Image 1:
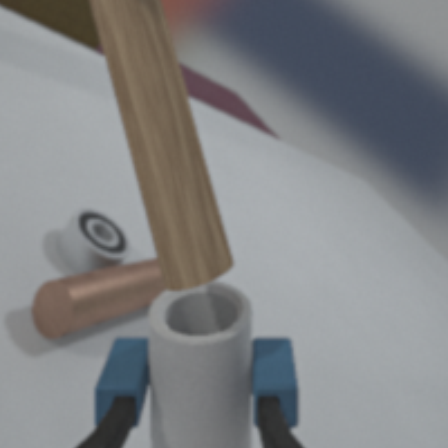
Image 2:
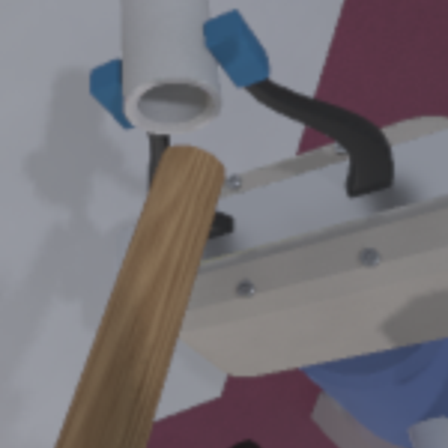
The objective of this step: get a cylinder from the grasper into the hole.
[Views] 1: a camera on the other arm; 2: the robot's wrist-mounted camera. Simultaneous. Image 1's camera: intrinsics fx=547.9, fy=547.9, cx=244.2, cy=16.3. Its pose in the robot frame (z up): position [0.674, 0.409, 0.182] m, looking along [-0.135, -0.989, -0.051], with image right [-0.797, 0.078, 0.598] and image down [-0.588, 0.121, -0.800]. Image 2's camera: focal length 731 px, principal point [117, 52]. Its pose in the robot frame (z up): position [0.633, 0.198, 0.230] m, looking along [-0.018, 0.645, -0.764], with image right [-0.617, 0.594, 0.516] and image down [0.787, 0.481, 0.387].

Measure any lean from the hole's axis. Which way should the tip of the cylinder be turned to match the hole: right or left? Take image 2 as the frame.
Left
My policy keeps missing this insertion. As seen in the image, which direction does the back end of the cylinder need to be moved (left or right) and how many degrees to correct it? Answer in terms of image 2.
Right, 20 degrees
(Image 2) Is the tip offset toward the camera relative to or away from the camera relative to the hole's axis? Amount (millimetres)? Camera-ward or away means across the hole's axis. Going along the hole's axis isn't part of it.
Away, 5.6 mm
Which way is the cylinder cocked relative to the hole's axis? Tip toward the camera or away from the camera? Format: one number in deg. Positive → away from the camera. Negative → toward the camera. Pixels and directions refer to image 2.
+4
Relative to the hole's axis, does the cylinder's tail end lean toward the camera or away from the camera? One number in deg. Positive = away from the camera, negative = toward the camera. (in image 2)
-4
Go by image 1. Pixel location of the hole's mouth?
[201, 308]
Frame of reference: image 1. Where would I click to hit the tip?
[199, 274]
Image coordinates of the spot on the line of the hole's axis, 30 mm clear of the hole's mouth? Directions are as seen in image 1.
[200, 161]
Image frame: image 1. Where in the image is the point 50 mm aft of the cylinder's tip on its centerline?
[130, 18]
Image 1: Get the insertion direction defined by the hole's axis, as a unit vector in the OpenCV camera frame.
[0.00, 1.00, 0.08]
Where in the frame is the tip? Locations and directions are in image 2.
[193, 165]
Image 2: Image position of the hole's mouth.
[173, 108]
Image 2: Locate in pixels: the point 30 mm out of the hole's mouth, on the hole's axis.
[185, 242]
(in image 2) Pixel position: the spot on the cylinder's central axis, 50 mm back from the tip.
[110, 415]
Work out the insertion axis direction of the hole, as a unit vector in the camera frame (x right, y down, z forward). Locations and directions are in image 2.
[-0.02, -0.76, 0.65]
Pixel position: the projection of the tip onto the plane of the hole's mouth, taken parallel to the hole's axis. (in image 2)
[189, 122]
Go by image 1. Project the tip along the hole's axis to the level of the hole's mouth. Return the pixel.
[200, 328]
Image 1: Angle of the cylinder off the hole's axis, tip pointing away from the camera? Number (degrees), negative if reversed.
-14
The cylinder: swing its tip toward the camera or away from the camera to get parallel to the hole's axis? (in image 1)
Away
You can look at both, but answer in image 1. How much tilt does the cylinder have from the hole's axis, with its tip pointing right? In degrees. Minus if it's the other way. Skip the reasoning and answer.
+15
